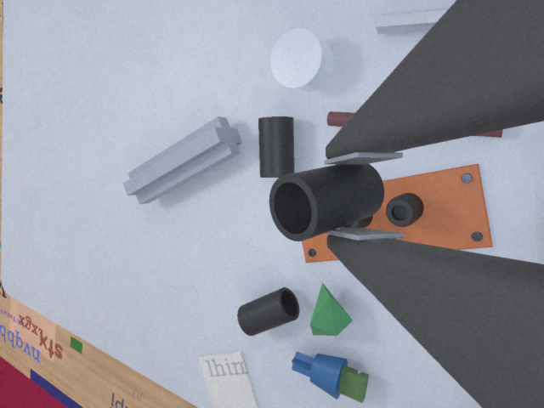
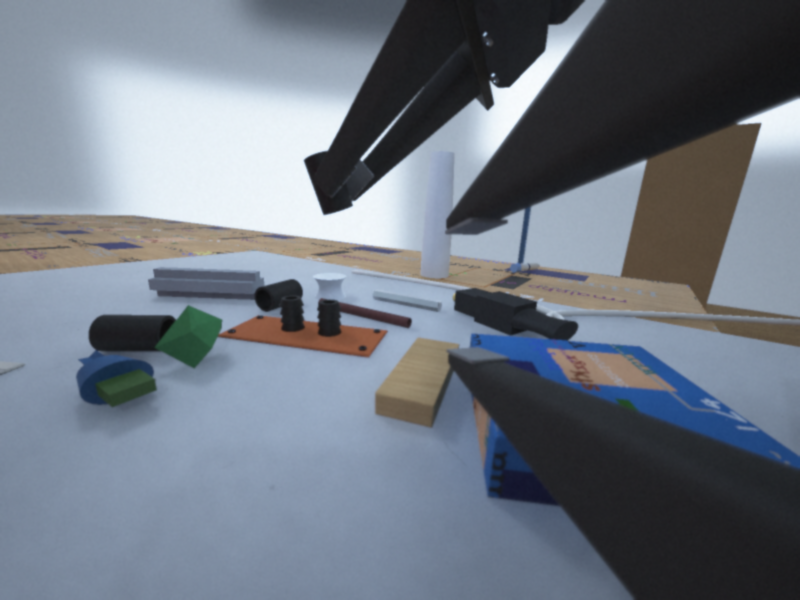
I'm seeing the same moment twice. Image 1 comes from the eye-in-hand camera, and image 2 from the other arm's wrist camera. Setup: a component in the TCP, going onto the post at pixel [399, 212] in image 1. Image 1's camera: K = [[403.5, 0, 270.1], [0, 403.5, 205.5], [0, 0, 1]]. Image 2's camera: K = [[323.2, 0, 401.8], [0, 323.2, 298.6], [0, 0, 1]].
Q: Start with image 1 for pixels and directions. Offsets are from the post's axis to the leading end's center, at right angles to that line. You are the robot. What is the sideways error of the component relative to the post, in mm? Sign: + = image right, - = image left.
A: -2.2 mm
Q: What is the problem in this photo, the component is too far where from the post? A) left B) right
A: A
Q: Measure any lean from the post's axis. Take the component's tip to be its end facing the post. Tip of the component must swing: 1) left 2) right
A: 1
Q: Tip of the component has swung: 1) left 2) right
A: 2
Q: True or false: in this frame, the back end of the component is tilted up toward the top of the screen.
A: False
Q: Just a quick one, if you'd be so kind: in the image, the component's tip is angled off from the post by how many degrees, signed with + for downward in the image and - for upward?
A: -6.4°
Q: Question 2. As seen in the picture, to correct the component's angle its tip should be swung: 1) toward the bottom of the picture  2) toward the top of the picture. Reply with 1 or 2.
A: 1
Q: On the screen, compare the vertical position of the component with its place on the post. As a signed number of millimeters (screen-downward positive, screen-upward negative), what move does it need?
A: +14.1 mm
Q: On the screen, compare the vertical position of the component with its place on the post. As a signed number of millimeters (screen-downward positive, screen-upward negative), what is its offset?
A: -14.1 mm
